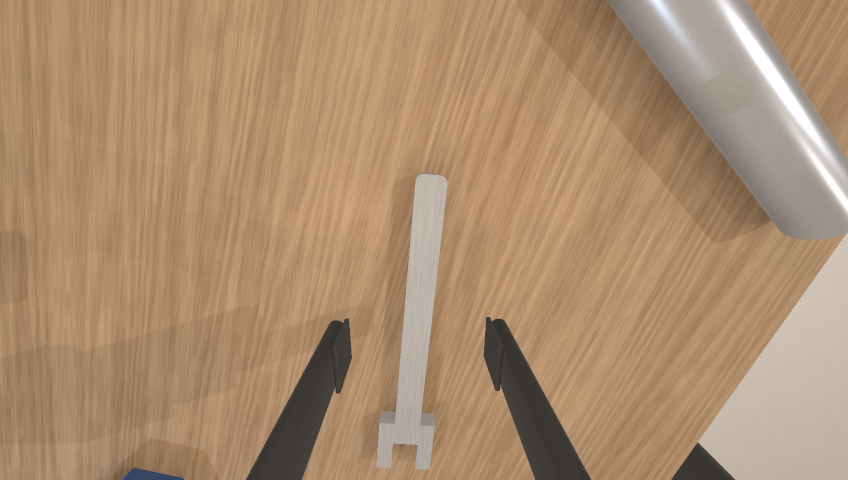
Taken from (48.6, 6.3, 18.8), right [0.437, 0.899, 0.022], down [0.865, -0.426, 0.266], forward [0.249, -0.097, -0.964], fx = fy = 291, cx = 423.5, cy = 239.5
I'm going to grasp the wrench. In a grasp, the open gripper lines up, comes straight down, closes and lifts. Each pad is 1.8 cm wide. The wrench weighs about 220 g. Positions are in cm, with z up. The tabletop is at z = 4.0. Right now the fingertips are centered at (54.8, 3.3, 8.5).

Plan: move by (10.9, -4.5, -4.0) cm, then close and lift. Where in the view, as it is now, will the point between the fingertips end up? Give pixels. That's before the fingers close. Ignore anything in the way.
(429, 461)

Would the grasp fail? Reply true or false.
true
